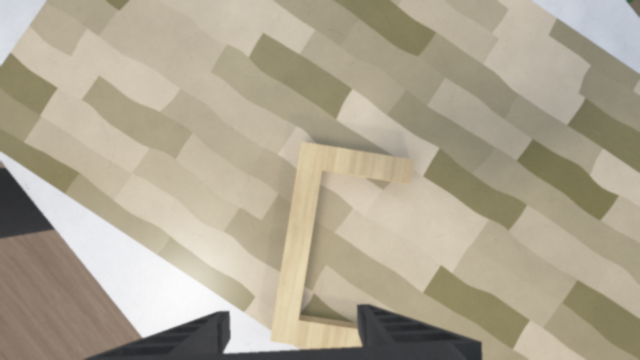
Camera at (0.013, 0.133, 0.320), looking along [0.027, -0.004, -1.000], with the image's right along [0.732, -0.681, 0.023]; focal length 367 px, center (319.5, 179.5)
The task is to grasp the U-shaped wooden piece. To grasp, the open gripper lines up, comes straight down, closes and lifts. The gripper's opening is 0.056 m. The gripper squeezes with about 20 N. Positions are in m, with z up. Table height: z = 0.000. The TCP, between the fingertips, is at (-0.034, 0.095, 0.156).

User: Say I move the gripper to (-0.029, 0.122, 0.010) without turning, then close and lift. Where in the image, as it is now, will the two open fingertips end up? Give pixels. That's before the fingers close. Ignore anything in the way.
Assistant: (250, 230) and (317, 227)

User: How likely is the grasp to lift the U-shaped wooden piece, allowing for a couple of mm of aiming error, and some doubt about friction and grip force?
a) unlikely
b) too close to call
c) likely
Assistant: c
